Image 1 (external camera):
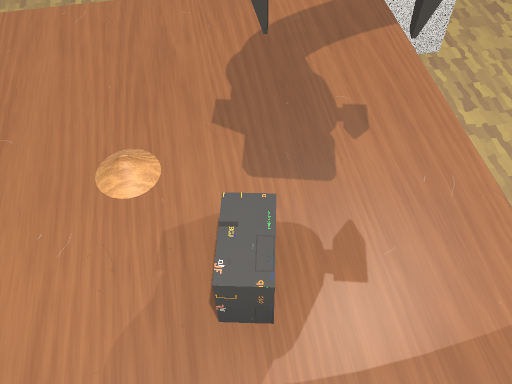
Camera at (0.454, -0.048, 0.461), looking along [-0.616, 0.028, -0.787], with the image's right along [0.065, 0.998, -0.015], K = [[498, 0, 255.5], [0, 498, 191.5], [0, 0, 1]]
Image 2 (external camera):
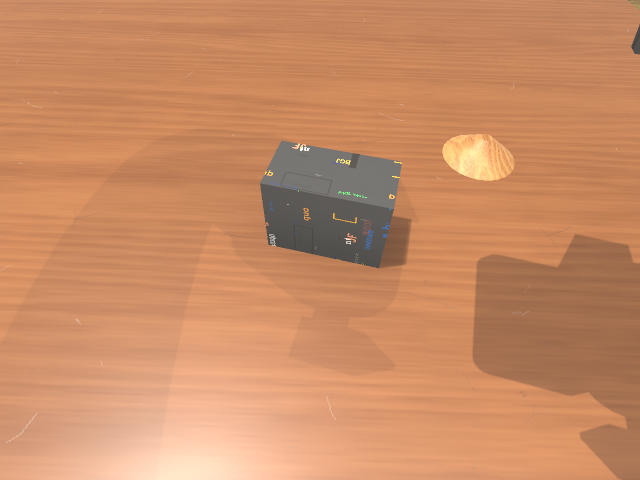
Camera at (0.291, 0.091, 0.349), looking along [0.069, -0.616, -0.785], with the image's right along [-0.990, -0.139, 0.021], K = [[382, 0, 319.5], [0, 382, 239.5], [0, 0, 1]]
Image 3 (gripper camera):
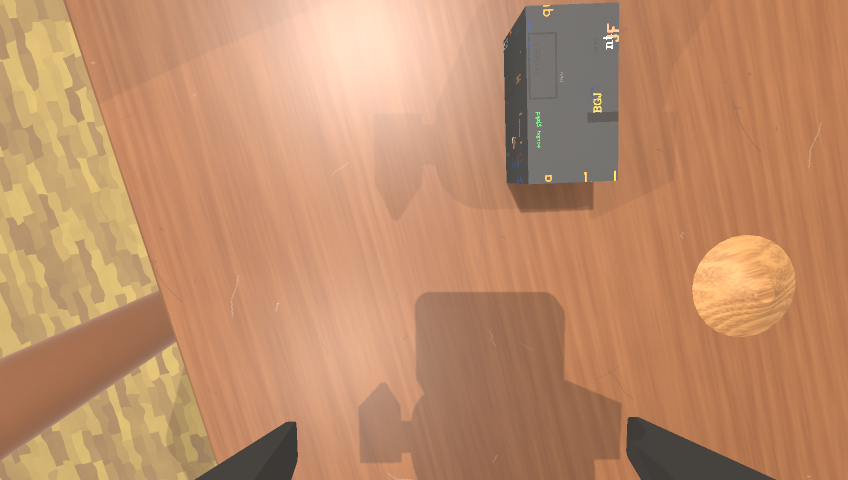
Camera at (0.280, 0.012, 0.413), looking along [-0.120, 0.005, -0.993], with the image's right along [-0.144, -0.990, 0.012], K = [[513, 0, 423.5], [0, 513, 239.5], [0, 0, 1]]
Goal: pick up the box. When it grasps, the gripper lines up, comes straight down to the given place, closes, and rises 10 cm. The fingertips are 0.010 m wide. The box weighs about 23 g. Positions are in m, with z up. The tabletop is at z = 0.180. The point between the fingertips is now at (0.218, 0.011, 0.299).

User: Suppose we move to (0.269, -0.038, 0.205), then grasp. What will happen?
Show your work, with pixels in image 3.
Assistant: Open fingertips: (449, 188) and (641, 186)
Their height above the table: 0.025 m
Way in: clear.
The fingers overlap it by 0.022 m from their tips.
Width at the pads: 0.032 m
Once gripped, the pads press on it head-on.
Weight: about 23 g
Center of mass: (555, 104), 0.031 m horizontally from the middle of where it's gripped
The pads can hold that.
Answer: It's held firmly, and lifts cleanly.
